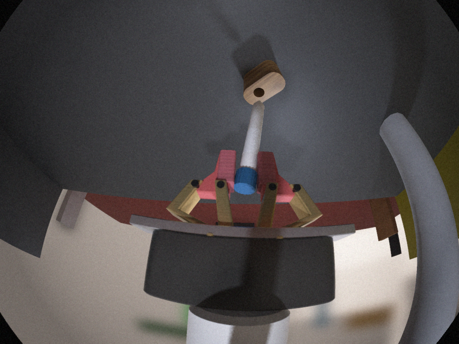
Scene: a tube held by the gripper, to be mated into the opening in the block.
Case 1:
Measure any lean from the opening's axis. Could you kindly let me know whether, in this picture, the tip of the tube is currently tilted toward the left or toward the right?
The tip is tilted toward the right.
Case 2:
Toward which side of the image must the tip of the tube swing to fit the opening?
Left
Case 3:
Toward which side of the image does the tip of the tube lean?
Right
